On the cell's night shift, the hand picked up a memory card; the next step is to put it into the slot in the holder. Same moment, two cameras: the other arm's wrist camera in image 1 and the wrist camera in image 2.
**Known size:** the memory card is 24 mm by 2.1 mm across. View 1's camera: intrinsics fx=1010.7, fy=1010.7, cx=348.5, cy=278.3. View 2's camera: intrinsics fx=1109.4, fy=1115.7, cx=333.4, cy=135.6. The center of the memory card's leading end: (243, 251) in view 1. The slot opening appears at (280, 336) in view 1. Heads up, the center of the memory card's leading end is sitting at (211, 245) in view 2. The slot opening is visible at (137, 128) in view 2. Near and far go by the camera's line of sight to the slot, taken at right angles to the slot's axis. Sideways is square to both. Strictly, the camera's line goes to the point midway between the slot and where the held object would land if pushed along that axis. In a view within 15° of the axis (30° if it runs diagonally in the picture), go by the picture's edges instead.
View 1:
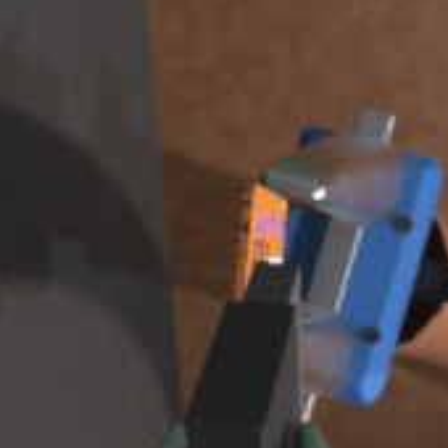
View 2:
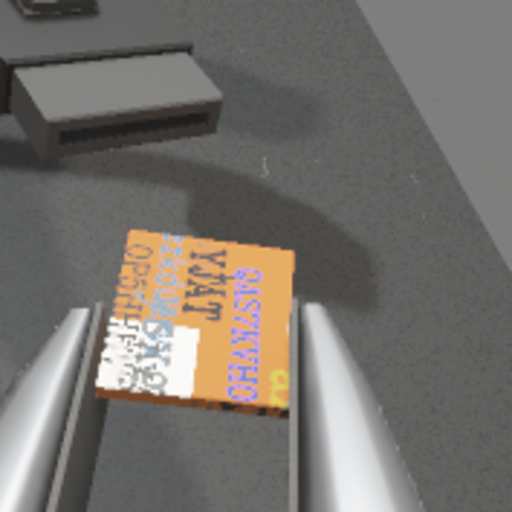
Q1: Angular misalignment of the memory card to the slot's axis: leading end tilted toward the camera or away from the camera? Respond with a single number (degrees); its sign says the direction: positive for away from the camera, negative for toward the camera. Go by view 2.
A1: 22
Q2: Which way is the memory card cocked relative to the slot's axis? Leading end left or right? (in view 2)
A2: Right
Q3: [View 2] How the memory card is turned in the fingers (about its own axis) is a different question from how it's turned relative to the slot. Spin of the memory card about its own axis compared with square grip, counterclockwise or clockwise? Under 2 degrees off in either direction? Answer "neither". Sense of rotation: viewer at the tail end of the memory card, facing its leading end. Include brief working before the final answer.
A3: Across its leading end, its midline runs from (129, 234) to (291, 255)
Square in the fingers, that would run from (129, 246) to (292, 243)
So it's rolled about 10° clockwise
Answer: Clockwise
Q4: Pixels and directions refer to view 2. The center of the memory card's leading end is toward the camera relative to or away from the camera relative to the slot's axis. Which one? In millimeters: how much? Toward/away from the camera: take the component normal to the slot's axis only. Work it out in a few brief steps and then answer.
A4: View 2: leading end at (211, 245), slot at (137, 128)
View 1: leading end at (243, 251), slot at (280, 336)
Let g be the gap along the axis, d the offset away from view 2's camera, and s the offset to the right in view 2
s ≈ -1.3 mm
In view 2 it looks 20.2 mm out along the axis: 0.69 g + 0.72 d = 20.2
In view 1 it looks -10.3 mm across the axis (right is positive): -0.93 d + 0.37 s = -10.3
Solving: g = 18.3 mm, d = 10.6 mm
Answer: Away, 10.6 mm
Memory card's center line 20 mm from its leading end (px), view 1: (265, 254)
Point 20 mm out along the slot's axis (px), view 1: (297, 273)
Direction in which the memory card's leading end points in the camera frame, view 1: [-0.12, 0.00, -0.99]
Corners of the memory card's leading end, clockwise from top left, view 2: (130, 228), (293, 250), (290, 261), (129, 240)
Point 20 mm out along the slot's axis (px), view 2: (196, 209)
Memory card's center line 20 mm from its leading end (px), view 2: (201, 337)
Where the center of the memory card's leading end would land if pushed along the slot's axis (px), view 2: (159, 172)
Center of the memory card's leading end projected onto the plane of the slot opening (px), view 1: (222, 307)
